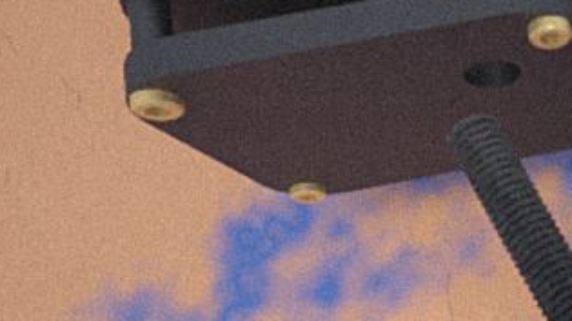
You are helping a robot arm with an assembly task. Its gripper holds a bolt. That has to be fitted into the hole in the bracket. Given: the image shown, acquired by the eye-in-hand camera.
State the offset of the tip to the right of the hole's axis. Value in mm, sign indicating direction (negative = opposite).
-4.3
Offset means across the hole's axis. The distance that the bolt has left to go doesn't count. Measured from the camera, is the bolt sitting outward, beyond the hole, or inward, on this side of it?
Inward
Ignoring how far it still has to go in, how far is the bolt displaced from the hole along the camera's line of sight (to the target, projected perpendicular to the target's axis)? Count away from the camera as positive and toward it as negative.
-5.2 mm
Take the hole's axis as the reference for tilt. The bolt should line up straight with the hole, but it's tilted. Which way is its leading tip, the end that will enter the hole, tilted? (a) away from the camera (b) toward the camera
a
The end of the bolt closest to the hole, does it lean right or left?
It leans left.
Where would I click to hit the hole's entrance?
(492,74)
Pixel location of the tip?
(471,130)
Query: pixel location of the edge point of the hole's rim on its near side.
(490,60)
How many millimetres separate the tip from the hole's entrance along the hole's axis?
11.5 mm
